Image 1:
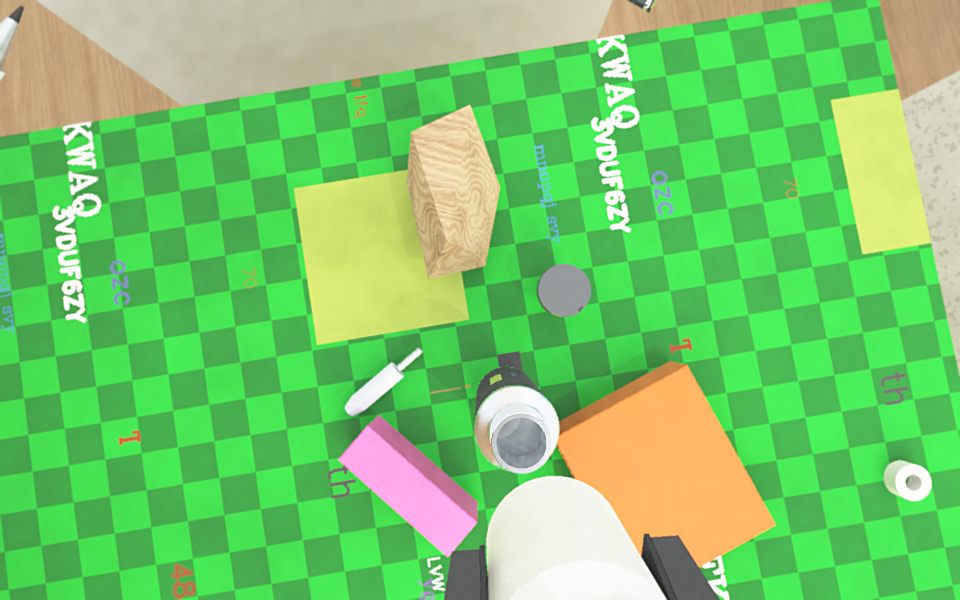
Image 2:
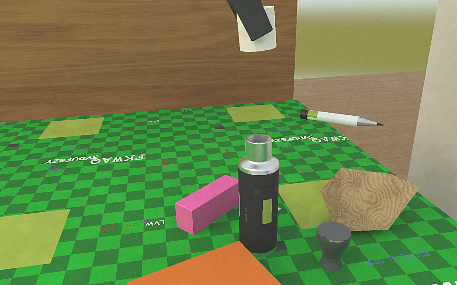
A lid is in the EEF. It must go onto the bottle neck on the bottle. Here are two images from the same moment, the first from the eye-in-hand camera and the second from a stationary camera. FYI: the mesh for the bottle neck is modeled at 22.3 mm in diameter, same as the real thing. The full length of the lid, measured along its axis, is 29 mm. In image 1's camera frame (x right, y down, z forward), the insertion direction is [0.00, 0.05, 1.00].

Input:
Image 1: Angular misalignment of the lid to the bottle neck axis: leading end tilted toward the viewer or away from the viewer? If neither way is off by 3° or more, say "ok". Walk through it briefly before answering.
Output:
If it were straight, the lid would be seen about 26° from end-on
It's seen about 31° from end-on
Its back end leans 31 - 26 = 5° away from the viewer, so its leading end points toward the viewer
So: toward

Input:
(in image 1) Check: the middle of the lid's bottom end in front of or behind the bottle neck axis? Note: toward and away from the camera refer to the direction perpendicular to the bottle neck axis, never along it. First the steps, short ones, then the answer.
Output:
Image 1: leading end at (553,541), bottle neck at (521,443)
Image 2: leading end at (258,48), bottle neck at (258,138)
Let g be the gap along the axis, d the offset away from image 1's camera, and s the offset to the right in image 1
s ≈ -0.1 mm
In image 1 it looks 20.2 mm out along the axis: 0.26 g + 0.97 d = 20.2
In image 2 it looks 68.2 mm out along the axis: 0.93 g - 0.15 d - 0.34 s = 68.2
Solving: g = 73.5 mm, d = 1.1 mm
So: behind

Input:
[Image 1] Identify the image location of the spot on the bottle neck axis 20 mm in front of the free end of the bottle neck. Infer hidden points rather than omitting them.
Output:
(526,459)

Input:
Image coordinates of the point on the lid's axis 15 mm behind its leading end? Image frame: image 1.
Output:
(568,590)

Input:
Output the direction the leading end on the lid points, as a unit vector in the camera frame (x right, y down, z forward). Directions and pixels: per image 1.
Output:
[0.00, -0.04, 1.00]

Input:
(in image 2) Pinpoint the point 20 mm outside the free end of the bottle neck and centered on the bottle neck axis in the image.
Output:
(259,115)

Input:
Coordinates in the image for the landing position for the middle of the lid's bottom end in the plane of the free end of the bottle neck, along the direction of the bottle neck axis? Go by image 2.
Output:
(257,138)

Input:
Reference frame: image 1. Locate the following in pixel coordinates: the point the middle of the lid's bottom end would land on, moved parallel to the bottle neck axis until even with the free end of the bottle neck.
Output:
(522,445)

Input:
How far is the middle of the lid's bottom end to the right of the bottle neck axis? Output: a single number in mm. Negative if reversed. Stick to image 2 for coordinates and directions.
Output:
-1.0
